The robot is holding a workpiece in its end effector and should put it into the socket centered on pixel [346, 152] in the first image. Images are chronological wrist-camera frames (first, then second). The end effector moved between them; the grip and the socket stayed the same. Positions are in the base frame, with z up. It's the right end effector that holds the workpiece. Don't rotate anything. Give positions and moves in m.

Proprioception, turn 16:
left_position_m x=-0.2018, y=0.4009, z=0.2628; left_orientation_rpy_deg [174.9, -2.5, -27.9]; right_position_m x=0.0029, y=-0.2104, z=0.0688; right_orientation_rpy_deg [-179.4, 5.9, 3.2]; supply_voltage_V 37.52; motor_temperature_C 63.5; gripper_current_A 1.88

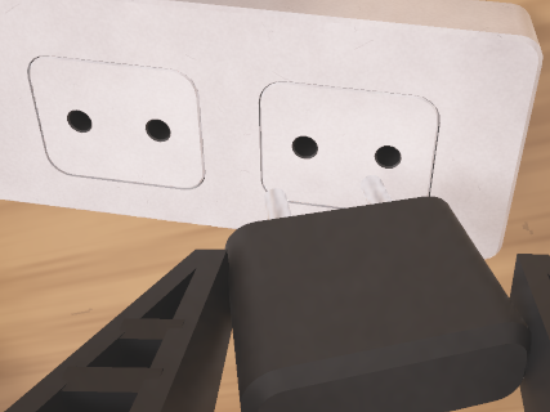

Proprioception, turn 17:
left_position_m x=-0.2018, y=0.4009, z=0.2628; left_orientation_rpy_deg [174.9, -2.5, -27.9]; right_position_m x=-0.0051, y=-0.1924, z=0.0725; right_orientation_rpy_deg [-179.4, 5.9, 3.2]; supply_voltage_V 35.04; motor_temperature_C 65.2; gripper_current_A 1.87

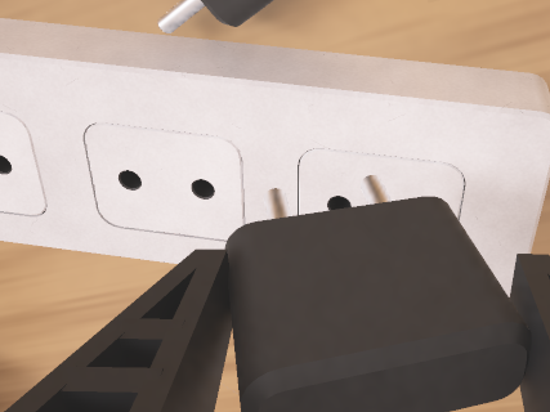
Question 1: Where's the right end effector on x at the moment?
-0.0051 m

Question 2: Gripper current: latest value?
1.87 A
